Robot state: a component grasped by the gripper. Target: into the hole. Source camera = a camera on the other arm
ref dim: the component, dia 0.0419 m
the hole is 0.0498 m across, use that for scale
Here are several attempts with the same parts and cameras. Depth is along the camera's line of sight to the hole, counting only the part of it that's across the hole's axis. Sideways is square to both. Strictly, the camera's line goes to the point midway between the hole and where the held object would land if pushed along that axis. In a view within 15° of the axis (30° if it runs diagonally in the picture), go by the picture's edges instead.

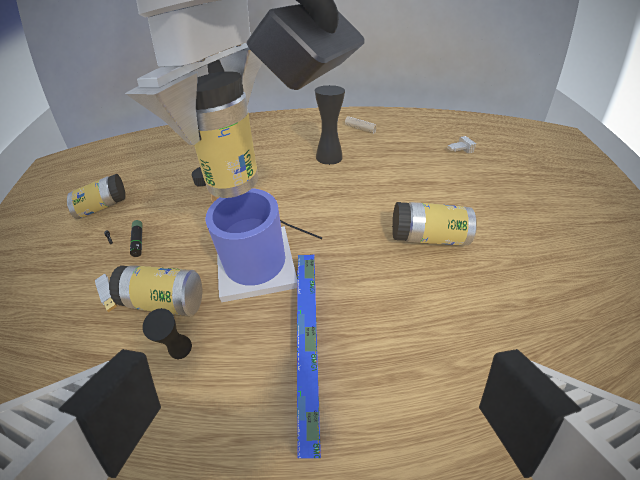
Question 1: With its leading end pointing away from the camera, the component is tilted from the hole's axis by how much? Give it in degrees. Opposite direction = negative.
0
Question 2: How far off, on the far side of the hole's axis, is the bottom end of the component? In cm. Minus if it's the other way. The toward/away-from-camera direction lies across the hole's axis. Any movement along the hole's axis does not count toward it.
+0.68
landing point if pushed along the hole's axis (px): (238, 206)
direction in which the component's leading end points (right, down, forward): [0.01, 0.67, 0.74]

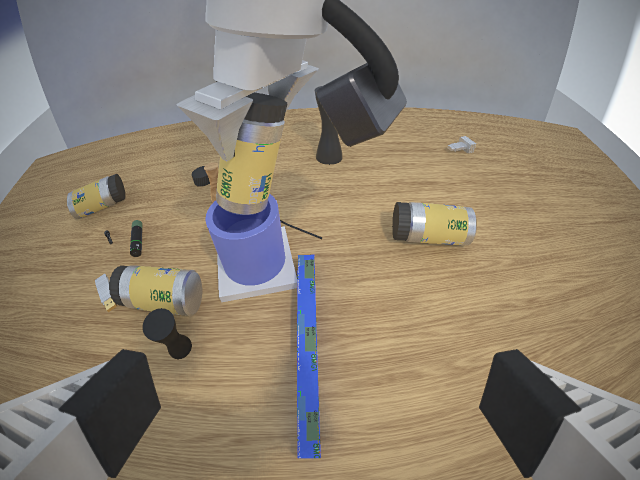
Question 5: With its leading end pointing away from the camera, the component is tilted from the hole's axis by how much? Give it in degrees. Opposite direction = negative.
-6
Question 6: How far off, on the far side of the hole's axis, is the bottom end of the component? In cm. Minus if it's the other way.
-0.12
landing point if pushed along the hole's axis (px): (243, 211)
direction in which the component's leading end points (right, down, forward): [-0.26, 0.79, 0.56]

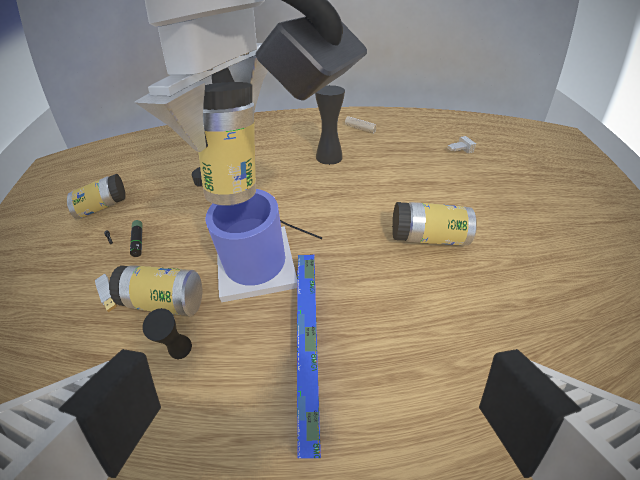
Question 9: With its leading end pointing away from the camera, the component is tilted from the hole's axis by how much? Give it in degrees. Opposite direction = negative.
-8
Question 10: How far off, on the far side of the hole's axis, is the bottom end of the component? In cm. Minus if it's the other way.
+0.25
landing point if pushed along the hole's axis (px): (234, 211)
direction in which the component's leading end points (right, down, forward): [-0.07, 0.79, 0.61]

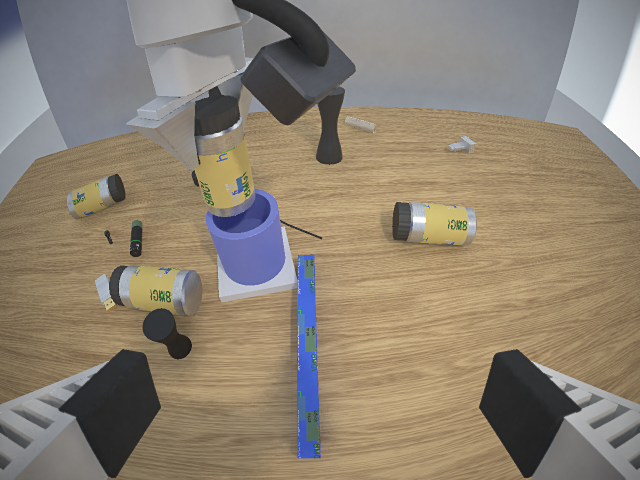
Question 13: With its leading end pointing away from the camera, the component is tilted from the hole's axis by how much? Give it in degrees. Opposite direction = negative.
0
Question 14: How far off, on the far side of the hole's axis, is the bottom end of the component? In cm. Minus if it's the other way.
+0.66
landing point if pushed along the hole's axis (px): (233, 208)
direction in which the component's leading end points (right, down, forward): [0.01, 0.67, 0.74]
